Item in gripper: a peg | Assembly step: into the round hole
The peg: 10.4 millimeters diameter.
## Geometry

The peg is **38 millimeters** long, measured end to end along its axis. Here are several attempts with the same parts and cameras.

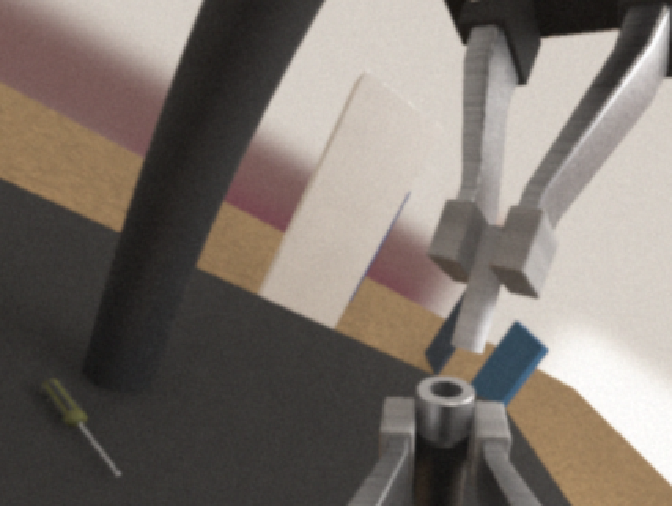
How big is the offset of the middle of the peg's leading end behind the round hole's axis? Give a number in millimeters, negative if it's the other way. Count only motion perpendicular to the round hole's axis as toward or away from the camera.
5.7

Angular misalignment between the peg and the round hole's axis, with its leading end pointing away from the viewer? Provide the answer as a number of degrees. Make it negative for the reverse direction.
-18

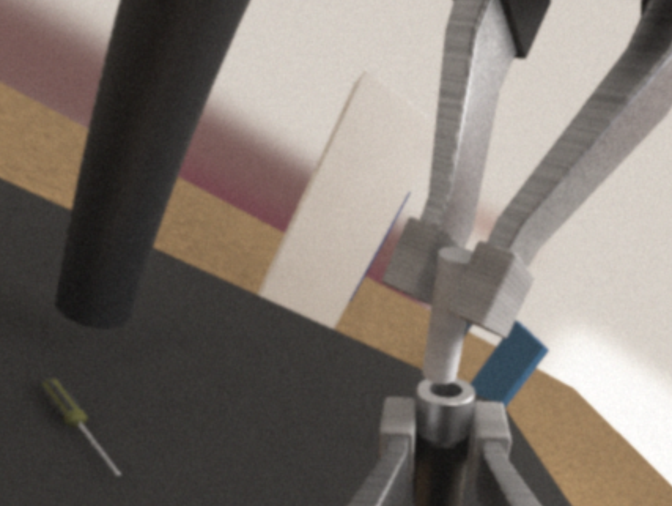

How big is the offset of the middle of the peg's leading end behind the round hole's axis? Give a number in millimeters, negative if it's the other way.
-4.6

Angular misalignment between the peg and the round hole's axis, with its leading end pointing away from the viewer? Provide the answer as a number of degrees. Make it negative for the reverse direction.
10

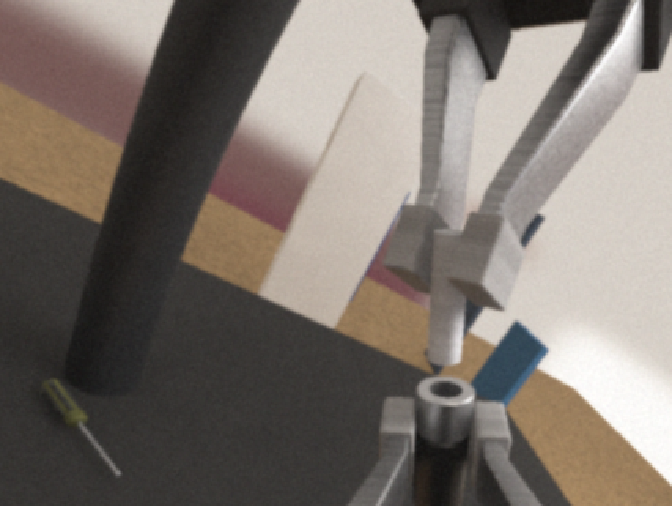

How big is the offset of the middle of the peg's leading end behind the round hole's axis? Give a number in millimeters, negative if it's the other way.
-0.2

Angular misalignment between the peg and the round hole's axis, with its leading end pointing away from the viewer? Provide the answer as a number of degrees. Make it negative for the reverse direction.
0

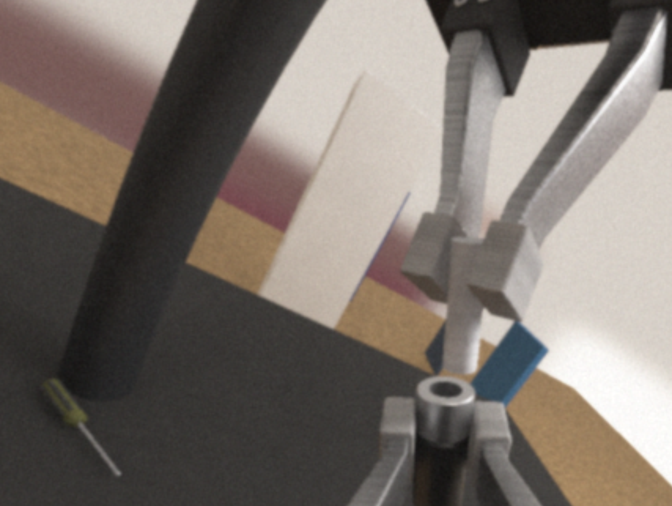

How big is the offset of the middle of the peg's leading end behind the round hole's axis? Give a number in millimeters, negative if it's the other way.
-2.1

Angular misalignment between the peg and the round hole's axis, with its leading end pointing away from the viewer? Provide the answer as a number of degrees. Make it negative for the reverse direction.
0

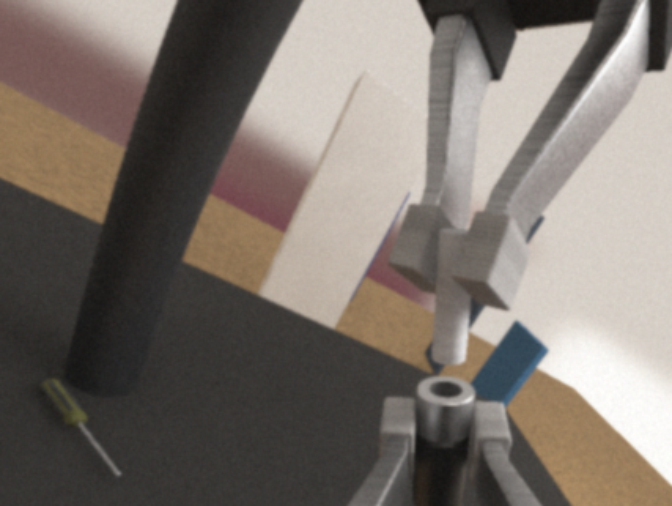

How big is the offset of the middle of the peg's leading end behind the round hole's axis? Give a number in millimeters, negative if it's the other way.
0.0

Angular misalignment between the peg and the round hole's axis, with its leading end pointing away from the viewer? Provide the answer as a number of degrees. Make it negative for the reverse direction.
0

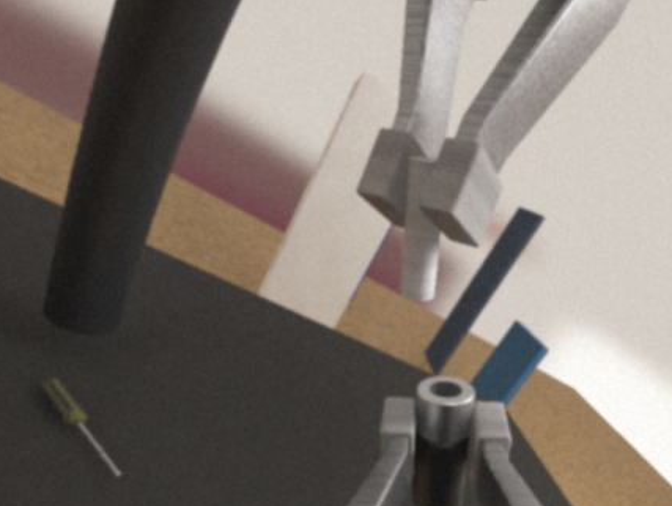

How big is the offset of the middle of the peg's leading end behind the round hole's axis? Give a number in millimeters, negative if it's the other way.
8.6

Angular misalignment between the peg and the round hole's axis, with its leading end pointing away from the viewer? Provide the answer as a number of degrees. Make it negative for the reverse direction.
6

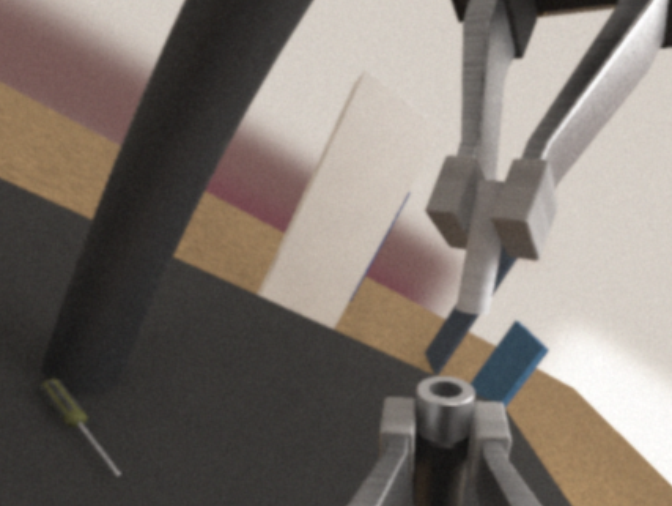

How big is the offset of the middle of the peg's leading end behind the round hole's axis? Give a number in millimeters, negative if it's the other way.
10.1

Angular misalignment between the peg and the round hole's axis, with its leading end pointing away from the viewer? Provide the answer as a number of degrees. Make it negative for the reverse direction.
-9

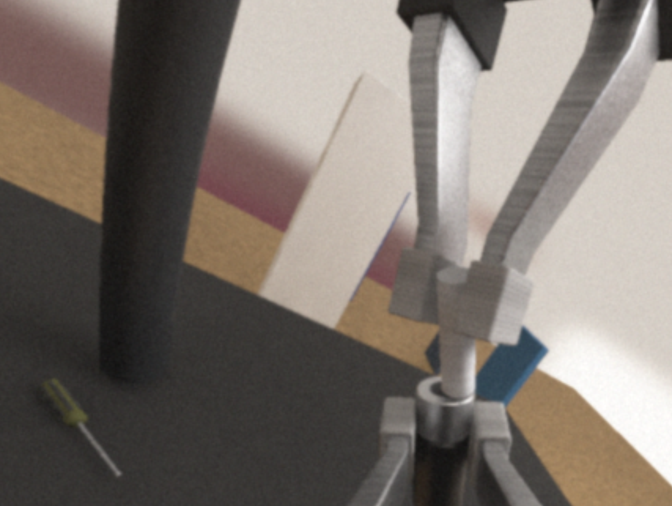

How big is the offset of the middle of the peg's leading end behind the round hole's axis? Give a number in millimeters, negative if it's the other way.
-2.4

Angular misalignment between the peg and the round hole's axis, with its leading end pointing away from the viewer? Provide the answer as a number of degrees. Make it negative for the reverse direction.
11
